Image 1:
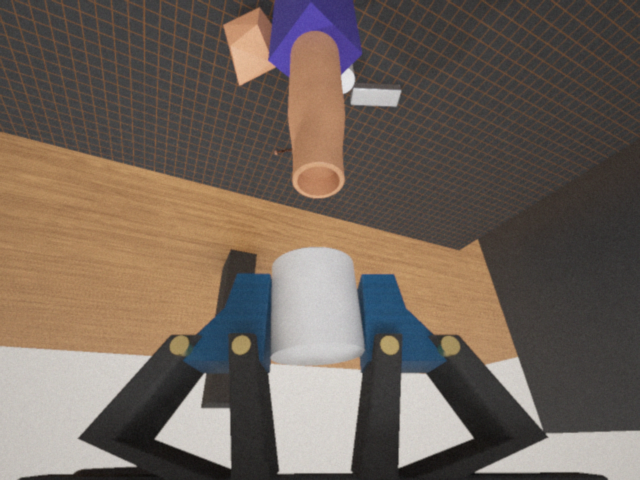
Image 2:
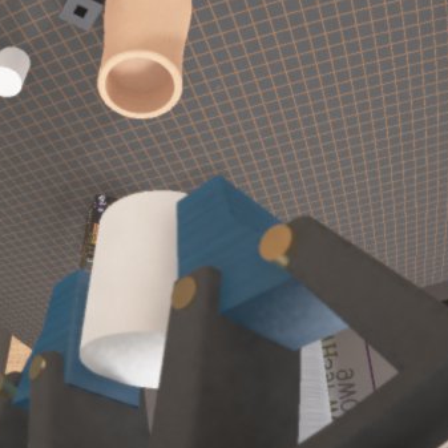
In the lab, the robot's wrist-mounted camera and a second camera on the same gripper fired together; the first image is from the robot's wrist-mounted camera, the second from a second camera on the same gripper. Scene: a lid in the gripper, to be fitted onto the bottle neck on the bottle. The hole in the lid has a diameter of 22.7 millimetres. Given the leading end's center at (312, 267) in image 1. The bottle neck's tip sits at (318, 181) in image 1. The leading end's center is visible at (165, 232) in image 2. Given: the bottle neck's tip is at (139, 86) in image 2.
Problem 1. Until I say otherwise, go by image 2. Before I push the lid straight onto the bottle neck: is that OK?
No. Move the lid 7.7 mm left and 2.7 mm to the near side. Then slide it straight on.
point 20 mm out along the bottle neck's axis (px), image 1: (319, 221)
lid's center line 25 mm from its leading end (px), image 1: (317, 347)
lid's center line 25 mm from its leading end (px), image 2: (157, 351)
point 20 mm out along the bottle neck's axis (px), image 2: (134, 139)
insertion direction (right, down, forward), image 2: [0.02, -0.74, 0.68]
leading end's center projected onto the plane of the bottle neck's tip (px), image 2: (169, 97)
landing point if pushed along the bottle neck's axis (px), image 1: (311, 168)
